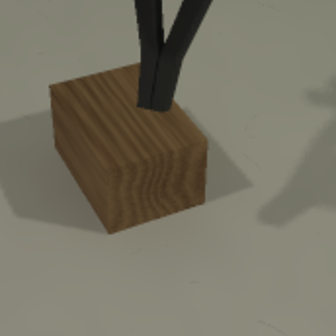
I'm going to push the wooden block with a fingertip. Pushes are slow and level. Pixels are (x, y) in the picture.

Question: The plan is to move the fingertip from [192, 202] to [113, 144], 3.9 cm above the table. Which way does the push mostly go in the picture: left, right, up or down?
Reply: left

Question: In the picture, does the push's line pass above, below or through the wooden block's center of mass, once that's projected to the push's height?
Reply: Below it

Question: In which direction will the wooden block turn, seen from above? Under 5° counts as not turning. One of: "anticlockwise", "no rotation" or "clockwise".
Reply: clockwise
